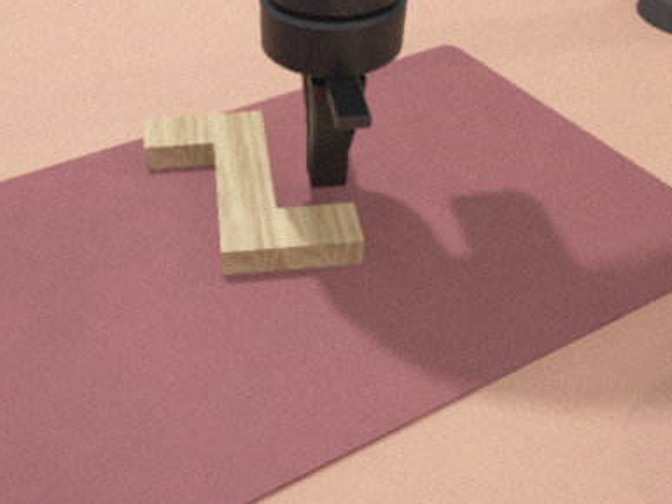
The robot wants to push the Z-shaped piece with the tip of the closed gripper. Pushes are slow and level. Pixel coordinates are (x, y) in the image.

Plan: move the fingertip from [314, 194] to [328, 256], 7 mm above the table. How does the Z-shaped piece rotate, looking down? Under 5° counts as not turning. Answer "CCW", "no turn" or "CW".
CW

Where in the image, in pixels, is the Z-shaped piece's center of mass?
[244, 184]

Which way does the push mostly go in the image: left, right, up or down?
down
